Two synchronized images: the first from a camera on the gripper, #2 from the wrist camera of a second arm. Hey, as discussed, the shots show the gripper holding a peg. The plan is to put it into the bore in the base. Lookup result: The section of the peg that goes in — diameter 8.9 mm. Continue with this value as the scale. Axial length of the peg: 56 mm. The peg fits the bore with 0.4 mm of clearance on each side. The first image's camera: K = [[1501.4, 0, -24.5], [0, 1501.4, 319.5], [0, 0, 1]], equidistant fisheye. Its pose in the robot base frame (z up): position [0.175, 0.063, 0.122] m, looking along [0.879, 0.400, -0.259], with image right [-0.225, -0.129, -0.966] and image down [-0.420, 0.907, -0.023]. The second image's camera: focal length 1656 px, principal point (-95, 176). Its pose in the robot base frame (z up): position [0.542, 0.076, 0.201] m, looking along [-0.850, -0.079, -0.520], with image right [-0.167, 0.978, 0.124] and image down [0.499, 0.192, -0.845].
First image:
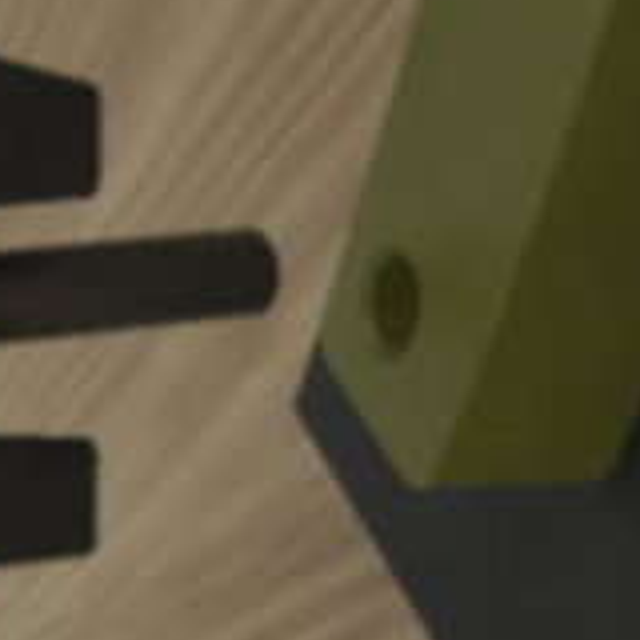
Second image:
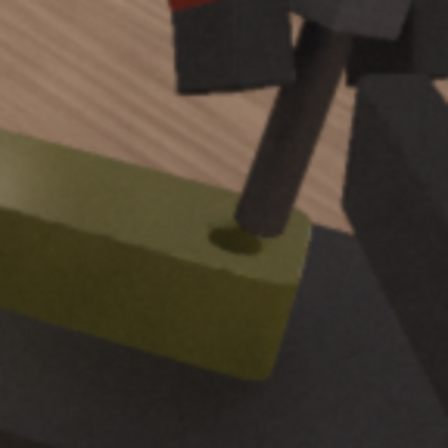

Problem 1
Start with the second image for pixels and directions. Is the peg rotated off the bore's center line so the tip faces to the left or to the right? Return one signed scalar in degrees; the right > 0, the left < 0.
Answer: -4
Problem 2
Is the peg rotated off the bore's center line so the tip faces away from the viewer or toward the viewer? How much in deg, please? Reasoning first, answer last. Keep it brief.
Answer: Tip at (257, 227)
30 mm back along its center line: (316, 65)
If it were straight, that would be at (301, 71)
The difference has a component of 10.4 px away from the viewer
At about 2.65 px/mm, that's 10.4 / 2.65 = 3.9 mm
Its back end leans asin(3.9 / 30) = 7° that way, so its tip points toward the viewer
=> 7° toward
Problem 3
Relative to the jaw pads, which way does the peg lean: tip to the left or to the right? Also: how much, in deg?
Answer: 7° left
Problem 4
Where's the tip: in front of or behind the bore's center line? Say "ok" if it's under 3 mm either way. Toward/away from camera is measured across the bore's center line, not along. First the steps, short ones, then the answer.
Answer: The second image: tip at (257, 227), bore at (237, 236)
The first image: tip at (261, 270), bore at (388, 303)
Let g be the gap along the axis, d the offset away from the second image's camera, and s the offset to the right in the second image
s ≈ 2.9 mm
In the second image it looks 2.5 mm out along the axis: 0.86 g + 0.52 d = 2.5
In the first image it looks 12.9 mm out along the axis: 0.86 g - 0.43 d + 0.27 s = 12.9
Solving: g = 9.0 mm, d = -10.1 mm
=> In front
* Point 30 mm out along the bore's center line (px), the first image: (96, 293)
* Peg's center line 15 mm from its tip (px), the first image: (126, 284)
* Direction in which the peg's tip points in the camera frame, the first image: [0.94, -0.10, 0.33]
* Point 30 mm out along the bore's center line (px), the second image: (278, 89)
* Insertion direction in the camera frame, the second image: [-0.12, 0.85, 0.52]
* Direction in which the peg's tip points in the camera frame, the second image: [-0.22, 0.88, 0.42]
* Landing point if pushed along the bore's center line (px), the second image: (245, 270)
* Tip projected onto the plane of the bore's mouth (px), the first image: (339, 273)
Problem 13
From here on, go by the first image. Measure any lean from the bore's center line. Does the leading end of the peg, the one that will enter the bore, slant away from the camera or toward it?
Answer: away
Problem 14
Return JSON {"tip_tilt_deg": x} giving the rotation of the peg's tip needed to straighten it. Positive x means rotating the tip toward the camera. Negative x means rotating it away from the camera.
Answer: {"tip_tilt_deg": 5}
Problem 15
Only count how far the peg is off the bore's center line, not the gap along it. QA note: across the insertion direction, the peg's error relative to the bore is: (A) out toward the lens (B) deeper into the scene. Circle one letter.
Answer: B
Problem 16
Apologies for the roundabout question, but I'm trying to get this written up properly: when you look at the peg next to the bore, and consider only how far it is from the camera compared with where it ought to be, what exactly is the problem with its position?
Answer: It's too far from the camera
